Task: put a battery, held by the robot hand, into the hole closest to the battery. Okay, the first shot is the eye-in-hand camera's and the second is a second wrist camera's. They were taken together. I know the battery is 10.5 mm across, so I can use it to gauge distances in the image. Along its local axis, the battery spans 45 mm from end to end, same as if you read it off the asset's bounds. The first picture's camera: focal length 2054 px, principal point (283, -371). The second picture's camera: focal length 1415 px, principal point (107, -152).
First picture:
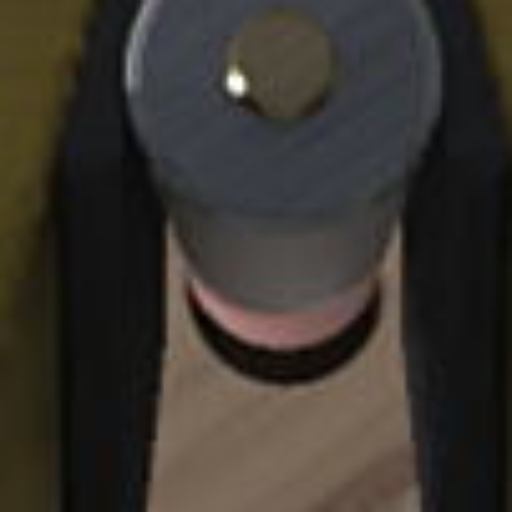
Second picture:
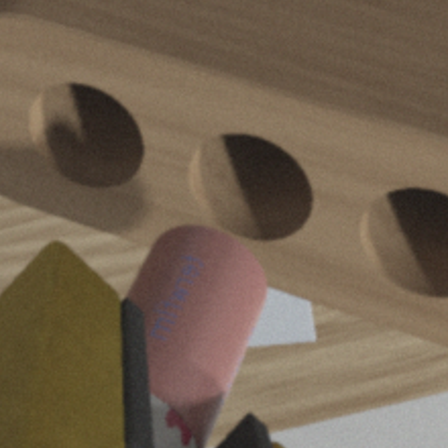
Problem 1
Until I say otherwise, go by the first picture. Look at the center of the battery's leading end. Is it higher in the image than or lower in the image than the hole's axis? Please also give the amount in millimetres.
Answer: 0.5 mm higher
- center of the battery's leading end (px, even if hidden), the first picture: (283, 243)
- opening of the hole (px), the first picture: (286, 278)
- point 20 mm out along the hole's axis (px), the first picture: (286, 231)
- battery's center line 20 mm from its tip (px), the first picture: (283, 183)
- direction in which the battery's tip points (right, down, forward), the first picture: [0.00, 0.40, 0.92]
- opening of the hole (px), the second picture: (249, 187)
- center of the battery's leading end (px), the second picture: (208, 273)
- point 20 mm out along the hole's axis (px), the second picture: (178, 338)
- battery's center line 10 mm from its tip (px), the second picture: (169, 355)
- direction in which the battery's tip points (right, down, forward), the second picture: [0.37, -0.40, 0.84]
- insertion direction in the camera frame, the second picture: [0.37, -0.40, 0.84]
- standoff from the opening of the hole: 11.5 mm
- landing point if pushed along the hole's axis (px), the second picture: (247, 191)
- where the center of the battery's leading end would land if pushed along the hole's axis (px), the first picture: (283, 269)

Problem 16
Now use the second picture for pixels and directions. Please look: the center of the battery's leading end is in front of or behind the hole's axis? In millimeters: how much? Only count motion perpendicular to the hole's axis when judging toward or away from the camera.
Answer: 0.5 mm behind
